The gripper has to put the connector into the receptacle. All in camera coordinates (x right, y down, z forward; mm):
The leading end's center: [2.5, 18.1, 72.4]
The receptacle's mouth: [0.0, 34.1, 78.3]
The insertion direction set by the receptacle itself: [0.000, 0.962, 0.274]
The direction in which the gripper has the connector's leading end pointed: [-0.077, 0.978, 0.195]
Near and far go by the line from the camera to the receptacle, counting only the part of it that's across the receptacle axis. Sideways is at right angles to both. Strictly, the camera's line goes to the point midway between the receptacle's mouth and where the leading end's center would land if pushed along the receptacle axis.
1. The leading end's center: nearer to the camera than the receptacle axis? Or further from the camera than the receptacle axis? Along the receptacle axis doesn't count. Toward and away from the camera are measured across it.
Nearer
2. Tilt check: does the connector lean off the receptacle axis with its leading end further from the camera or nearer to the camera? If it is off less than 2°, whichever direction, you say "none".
Nearer
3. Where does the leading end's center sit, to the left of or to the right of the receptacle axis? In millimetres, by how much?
2.5 mm right
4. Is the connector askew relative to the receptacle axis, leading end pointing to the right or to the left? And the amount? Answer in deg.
4° left
